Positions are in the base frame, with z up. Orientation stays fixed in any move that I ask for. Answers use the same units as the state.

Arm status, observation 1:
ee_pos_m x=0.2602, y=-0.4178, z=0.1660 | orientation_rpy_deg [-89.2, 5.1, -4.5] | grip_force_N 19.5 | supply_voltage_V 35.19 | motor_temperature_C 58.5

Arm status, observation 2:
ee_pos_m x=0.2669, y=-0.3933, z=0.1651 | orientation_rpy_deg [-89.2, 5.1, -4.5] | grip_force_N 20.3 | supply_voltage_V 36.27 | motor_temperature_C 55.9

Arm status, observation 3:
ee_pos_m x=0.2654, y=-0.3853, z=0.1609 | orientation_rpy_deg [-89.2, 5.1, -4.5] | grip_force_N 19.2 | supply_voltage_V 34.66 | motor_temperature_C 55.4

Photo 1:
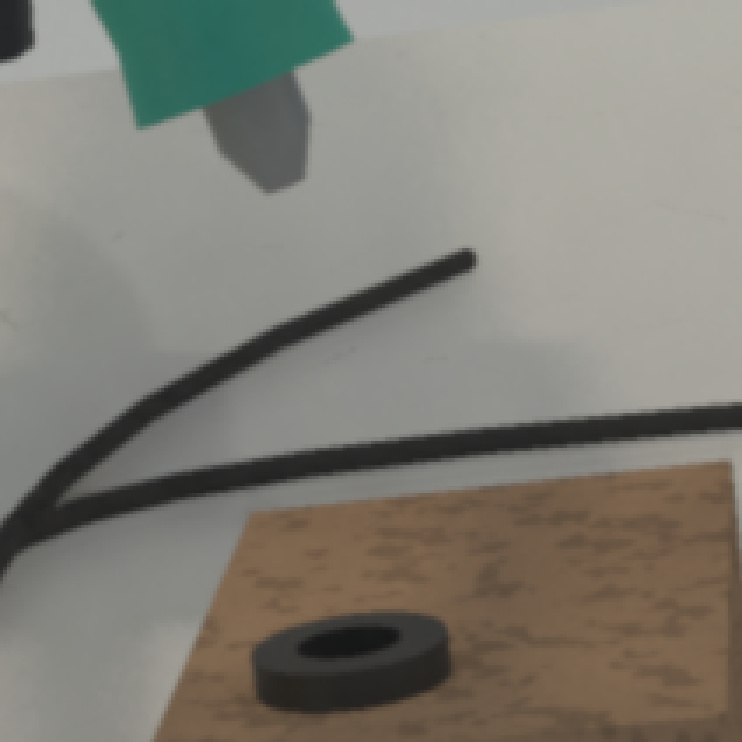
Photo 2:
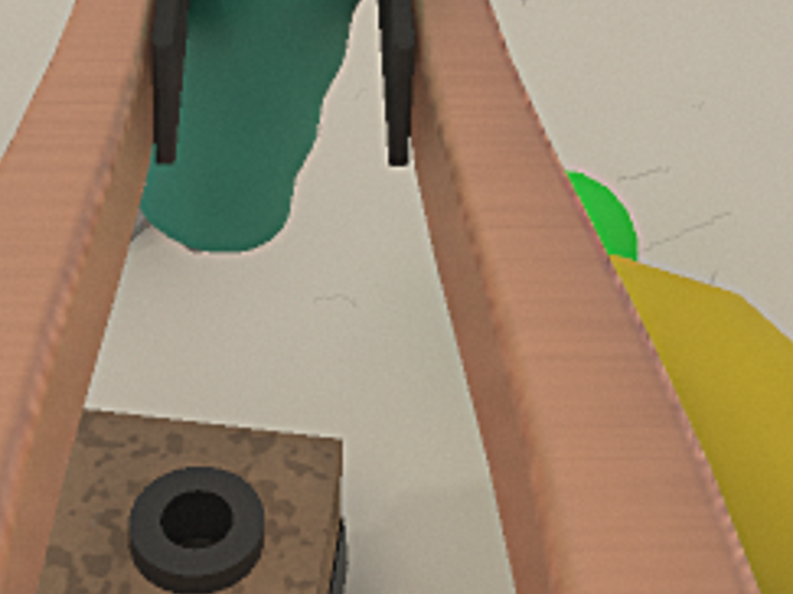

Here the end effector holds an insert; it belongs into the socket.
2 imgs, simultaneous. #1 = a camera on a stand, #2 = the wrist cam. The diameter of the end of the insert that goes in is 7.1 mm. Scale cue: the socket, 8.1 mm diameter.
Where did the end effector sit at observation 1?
x=0.2602, y=-0.4178, z=0.1660
